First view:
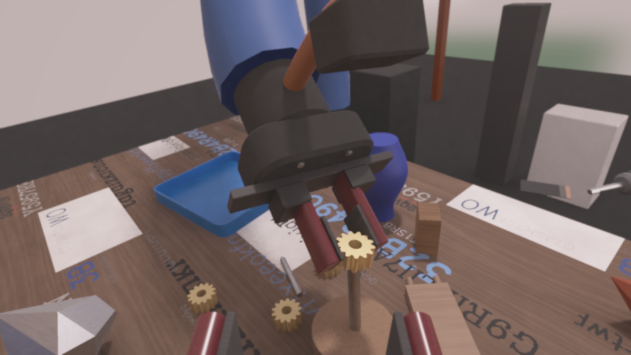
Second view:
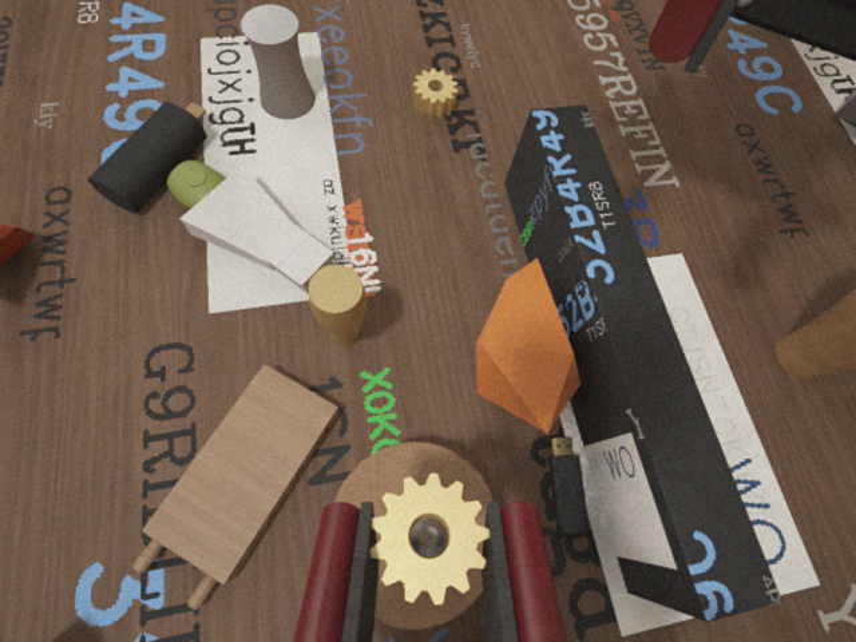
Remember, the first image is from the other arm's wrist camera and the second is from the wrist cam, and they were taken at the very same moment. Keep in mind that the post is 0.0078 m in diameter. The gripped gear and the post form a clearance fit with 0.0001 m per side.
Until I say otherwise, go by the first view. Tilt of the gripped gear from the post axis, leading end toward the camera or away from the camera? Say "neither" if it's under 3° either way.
neither
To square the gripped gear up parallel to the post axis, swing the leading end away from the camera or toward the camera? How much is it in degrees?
toward, 2°
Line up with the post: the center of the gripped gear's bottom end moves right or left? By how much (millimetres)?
0 mm
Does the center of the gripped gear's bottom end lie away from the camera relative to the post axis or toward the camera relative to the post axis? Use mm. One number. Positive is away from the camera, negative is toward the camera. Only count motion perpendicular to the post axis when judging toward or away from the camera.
0
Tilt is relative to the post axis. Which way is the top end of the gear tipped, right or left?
It's tipped right.
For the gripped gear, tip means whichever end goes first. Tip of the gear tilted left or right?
Left
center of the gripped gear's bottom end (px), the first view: (353, 258)
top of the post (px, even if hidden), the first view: (353, 261)
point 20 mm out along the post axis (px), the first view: (352, 234)
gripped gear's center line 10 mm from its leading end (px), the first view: (355, 246)
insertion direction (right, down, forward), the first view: [0.07, 0.87, 0.49]
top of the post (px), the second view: (428, 537)
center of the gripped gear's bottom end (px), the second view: (429, 538)
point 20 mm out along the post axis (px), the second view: (438, 544)
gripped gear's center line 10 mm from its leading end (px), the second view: (429, 535)
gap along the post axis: 2 mm
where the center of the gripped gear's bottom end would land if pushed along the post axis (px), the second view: (428, 537)
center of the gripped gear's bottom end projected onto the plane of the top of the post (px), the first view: (353, 260)
